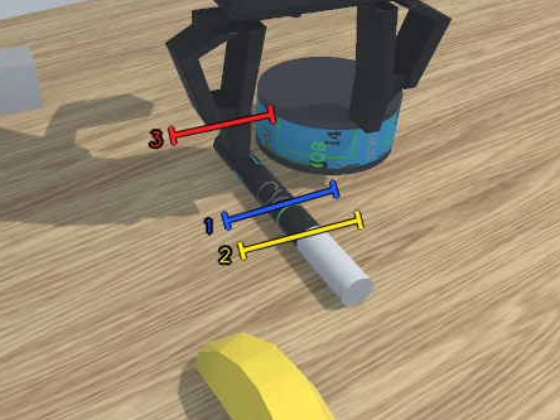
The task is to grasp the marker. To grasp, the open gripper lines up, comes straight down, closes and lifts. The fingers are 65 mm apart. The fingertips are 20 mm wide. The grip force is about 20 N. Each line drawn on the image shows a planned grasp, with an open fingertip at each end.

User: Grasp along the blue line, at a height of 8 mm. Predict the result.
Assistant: It's held firmly, and lifts cleanly.
